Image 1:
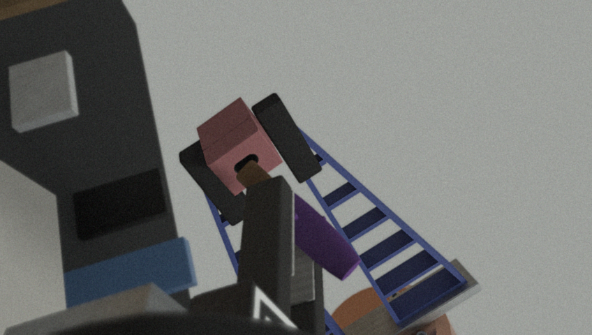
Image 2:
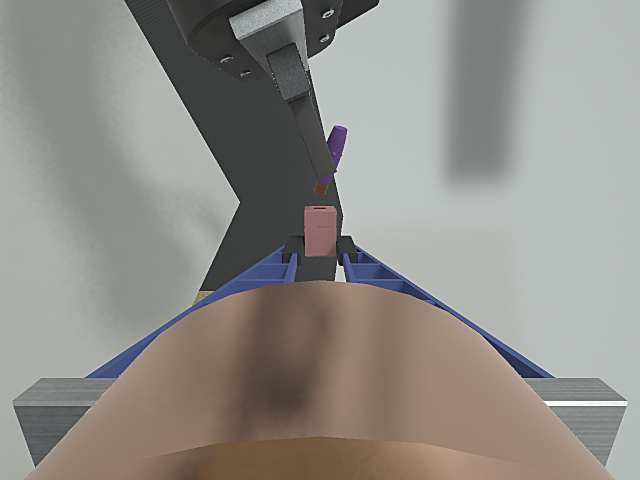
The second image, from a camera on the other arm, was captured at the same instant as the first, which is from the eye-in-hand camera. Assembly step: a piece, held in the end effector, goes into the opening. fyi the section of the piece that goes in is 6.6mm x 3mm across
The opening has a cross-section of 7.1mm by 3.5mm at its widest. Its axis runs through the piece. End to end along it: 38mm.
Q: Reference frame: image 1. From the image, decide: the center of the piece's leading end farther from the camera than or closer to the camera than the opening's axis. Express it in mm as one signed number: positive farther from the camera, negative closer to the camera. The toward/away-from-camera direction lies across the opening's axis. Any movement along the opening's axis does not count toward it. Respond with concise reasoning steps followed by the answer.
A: Image 1: leading end at [244, 169], opening at [246, 164]
Image 2: leading end at [319, 193], opening at [319, 208]
Let g be the gap along the axis, d the offset away from image 1's camera, and s the offset to the right in image 1
s ≈ -0.9 mm
In image 1 it looks 1.2 mm out along the axis: 0.51 g + 0.86 d + 0.01 s = 1.2
In image 2 it looks 8.2 mm out along the axis: 0.98 g - 0.18 d - 0.04 s = 8.2
Solving: g = 7.7 mm, d = -3.2 mm
Answer: -3.2
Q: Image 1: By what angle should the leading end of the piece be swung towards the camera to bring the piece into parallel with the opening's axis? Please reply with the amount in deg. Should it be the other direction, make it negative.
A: -26
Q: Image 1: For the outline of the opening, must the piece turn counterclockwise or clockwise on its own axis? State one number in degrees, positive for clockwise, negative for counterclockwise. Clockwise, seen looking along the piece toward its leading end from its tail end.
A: 3
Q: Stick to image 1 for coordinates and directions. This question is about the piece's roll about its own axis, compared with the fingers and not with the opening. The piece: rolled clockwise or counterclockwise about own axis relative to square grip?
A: counterclockwise
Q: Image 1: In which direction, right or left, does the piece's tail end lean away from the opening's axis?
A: right
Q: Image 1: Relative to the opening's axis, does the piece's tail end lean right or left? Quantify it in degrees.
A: right, 20°
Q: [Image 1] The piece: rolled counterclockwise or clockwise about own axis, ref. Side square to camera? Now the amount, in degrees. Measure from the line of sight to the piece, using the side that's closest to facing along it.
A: 0°
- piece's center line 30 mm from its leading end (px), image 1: [326, 246]
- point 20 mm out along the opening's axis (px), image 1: [263, 202]
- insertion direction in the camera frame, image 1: [-0.29, -0.47, 0.83]
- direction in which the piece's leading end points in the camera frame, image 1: [-0.67, -0.59, 0.44]
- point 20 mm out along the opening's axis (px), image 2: [319, 170]
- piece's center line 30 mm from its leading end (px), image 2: [335, 143]
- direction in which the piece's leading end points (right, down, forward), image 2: [-0.26, 0.67, 0.70]
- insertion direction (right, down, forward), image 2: [0.00, 0.96, 0.29]
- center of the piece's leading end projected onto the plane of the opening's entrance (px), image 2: [319, 207]
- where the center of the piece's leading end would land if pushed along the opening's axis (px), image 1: [239, 156]
